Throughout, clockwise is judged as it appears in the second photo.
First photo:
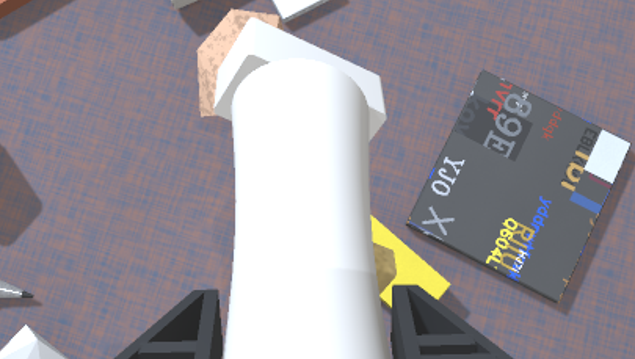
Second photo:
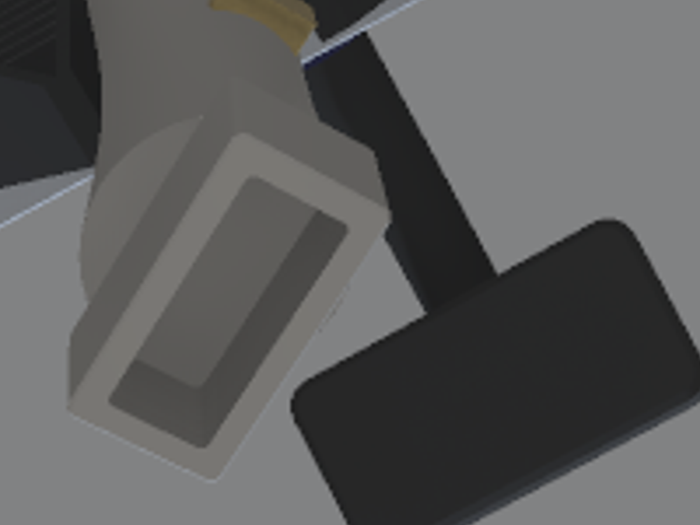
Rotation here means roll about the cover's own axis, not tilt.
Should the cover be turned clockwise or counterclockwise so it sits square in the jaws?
Clockwise
